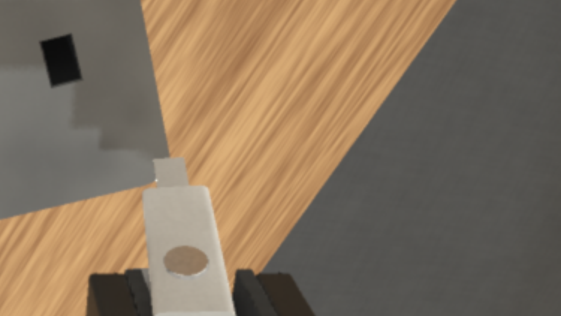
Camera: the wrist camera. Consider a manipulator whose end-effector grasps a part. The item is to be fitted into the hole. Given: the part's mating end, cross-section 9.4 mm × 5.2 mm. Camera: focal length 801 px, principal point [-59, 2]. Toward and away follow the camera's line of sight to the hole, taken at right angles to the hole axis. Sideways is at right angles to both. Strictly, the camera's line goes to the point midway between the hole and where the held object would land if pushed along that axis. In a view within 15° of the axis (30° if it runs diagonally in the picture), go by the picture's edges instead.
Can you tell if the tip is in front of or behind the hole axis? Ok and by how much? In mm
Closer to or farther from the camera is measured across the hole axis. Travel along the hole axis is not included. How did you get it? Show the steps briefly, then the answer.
Tip at [170, 178], hole at [61, 61]
Gap along the axis ≈ 10.9 mm
Pushed straight in, it lands at [154, 141]
Its miss has a component of 106.8 px away from the viewer
Scale that way ≈ 4.46 px/mm
Offset = 106.8 / 4.46 = 23.9 mm
Answer: Behind, 23.9 mm
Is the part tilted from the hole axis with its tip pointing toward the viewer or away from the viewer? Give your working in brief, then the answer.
If it were straight, the part would be seen about 42° from end-on
It's seen about 37° from end-on
Its back end leans 42 - 37 = 5° toward the viewer, so its tip points away from the viewer
Answer: Away
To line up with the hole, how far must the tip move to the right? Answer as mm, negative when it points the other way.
-10.6
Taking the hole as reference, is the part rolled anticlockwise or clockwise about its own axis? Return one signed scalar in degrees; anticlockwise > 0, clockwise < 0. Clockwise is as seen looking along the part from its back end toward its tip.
-4
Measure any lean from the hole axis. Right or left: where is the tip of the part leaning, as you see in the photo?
right
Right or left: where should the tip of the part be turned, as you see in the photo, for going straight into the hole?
left
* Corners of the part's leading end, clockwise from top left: [154, 159], [183, 157], [187, 198], [158, 200]
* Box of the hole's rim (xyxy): [40, 34, 81, 86]
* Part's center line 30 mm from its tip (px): [189, 307]
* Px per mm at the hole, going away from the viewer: 4.8
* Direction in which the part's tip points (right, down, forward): [0.16, -0.42, 0.89]
